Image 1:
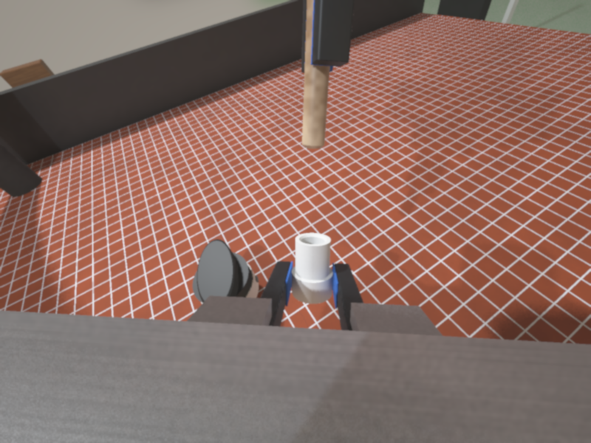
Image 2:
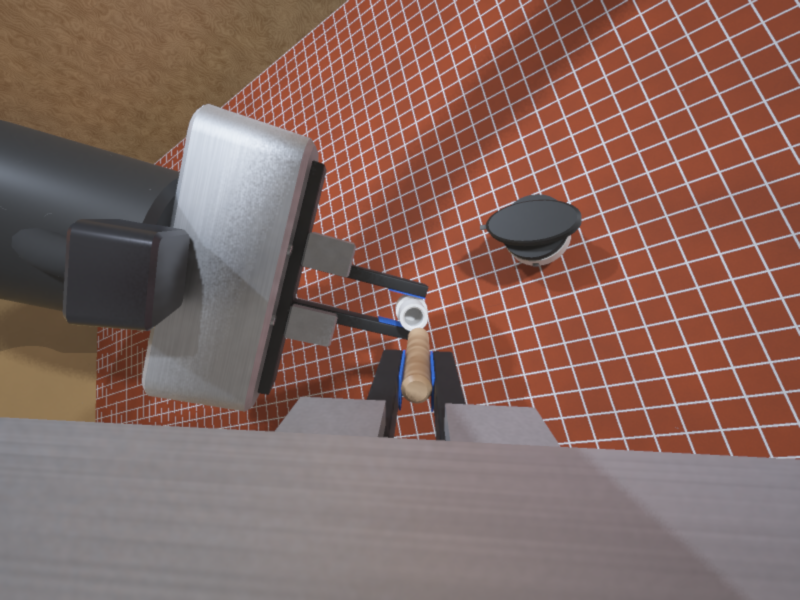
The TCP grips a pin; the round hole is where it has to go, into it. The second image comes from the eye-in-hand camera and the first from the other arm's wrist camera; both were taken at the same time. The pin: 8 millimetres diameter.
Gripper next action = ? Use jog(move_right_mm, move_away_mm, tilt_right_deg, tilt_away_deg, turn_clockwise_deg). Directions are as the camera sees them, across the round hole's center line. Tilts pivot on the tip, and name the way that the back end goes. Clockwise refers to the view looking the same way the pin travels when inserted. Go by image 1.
jog(0.6, 1.3, -2, 6, 0)
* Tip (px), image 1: (313, 147)
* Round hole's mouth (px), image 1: (312, 239)
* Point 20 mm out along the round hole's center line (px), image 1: (313, 189)
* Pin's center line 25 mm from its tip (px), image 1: (317, 68)
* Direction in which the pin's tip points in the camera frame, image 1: [-0.03, 0.93, 0.37]
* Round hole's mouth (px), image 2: (413, 317)
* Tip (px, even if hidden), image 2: (418, 336)
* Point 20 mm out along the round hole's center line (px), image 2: (417, 328)
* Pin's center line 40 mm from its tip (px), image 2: (416, 379)
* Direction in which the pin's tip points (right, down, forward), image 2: [0.07, -0.16, 0.99]
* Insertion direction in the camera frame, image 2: [-0.04, -0.15, 0.99]
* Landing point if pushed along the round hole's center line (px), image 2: (411, 315)
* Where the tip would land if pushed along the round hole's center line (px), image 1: (311, 240)

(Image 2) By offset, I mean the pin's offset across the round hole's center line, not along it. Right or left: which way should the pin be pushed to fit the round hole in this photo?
It should be pushed to the right.

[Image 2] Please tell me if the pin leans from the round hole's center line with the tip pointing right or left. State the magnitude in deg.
Right, 6.2°
